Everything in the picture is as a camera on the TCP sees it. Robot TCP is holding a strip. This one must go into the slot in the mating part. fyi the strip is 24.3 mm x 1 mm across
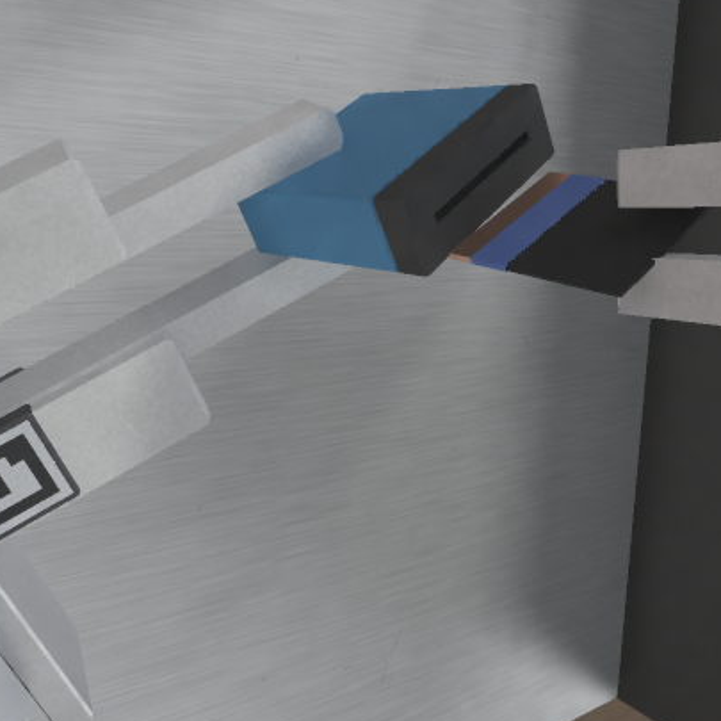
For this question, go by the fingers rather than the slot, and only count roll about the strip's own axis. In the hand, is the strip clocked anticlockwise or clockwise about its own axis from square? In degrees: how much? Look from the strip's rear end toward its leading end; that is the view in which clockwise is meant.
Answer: 29 deg anticlockwise
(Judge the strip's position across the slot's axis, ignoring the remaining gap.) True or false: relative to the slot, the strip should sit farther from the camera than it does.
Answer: False
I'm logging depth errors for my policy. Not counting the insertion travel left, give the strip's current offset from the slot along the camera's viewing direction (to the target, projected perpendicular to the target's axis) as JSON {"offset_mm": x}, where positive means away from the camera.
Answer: {"offset_mm": 2.8}
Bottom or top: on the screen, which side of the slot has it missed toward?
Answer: bottom
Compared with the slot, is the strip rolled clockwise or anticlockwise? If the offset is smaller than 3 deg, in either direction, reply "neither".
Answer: neither
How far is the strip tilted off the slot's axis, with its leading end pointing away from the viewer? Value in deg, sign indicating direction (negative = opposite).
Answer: 4
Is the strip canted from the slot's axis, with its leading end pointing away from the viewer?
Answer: Yes
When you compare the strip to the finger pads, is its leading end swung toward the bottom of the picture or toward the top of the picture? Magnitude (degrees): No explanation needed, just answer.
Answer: 8 deg up
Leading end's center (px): (501, 213)
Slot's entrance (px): (485, 174)
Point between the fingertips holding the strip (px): (636, 230)
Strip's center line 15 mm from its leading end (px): (590, 228)
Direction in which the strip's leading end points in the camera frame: [-0.61, -0.15, 0.78]
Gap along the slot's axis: 1.4 mm
